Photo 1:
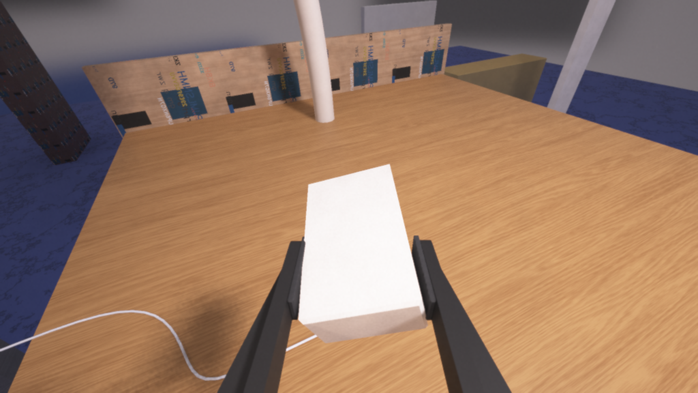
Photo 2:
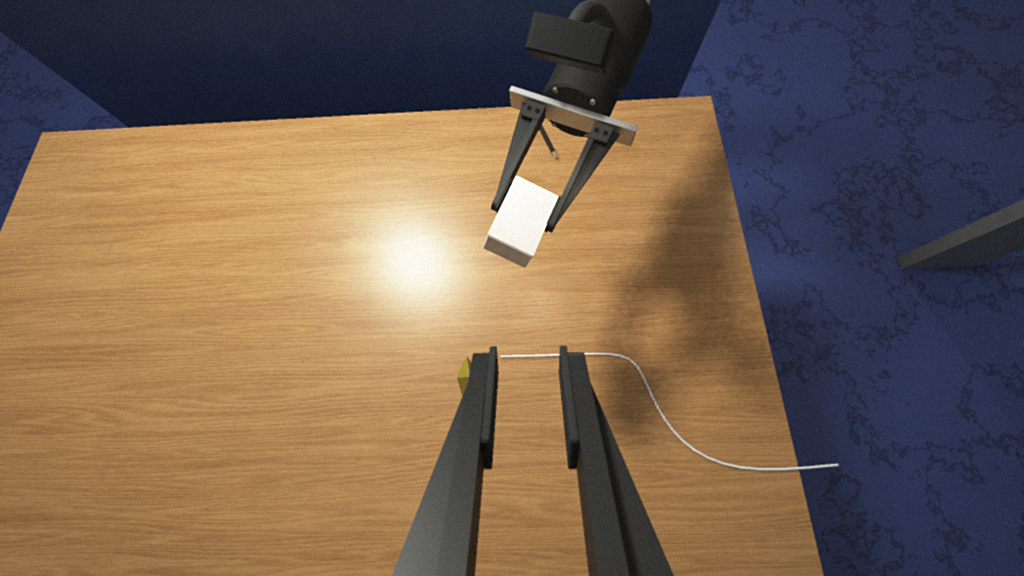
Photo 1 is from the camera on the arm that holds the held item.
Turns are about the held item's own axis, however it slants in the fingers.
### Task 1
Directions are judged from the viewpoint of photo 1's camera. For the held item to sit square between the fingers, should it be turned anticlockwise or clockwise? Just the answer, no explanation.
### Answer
Clockwise
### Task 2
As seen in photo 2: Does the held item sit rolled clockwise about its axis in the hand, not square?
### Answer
Yes
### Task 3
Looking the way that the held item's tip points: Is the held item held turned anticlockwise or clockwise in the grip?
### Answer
Anticlockwise
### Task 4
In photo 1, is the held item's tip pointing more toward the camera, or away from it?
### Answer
Away
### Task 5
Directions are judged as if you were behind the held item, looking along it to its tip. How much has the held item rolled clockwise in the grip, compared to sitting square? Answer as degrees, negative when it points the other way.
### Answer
-14
